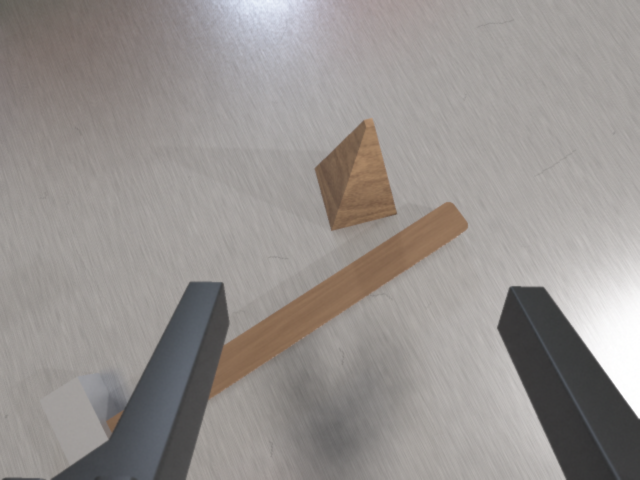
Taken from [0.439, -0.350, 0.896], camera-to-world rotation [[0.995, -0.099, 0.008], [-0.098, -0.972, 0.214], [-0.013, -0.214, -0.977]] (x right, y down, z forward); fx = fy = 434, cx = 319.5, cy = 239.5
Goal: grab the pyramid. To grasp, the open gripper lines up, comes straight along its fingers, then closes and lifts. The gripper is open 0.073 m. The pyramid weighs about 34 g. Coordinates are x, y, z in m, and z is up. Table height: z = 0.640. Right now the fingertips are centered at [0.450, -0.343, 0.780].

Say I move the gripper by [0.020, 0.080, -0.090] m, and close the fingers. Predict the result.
It's held firmly, and lifts cleanly.

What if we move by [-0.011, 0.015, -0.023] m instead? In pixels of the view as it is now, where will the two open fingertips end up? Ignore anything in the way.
[206, 267] and [432, 270]

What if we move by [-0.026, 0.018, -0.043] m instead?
[179, 269] and [376, 272]
